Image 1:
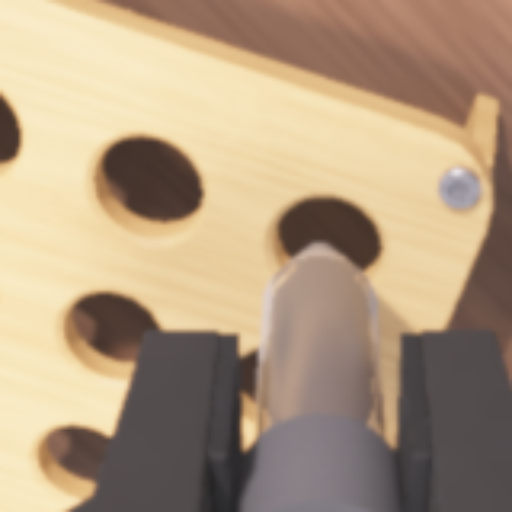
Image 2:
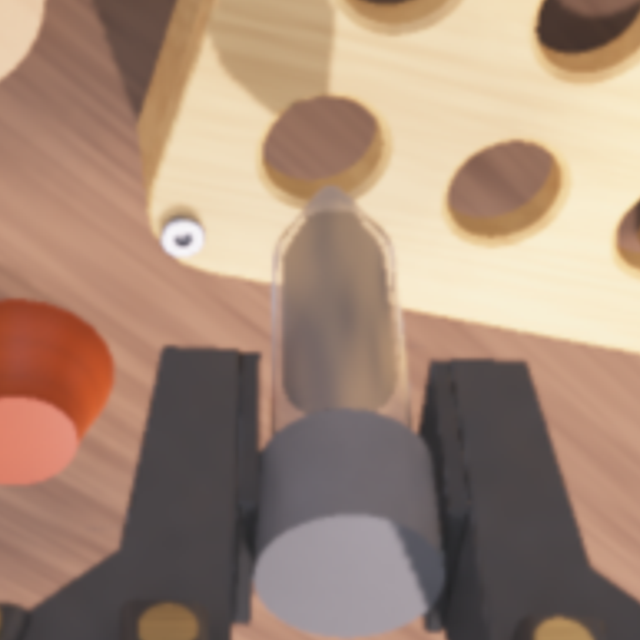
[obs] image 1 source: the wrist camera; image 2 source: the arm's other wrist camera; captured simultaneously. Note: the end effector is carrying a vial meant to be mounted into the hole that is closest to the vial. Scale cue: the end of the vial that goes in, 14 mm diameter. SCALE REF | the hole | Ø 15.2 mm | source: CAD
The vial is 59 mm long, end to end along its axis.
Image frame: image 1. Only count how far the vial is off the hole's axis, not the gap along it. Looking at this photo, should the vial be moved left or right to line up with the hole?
It should be moved right.
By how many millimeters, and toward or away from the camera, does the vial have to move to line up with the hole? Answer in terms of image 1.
2.4 mm away from the camera.
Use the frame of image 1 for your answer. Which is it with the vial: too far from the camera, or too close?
Too close to the camera, 2.4 mm.
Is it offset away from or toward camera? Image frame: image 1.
Toward
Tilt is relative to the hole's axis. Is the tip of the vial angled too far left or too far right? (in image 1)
Too far left
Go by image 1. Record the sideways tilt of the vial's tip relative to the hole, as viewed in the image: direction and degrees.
Left, 8°
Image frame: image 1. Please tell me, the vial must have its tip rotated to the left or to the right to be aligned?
To the right.
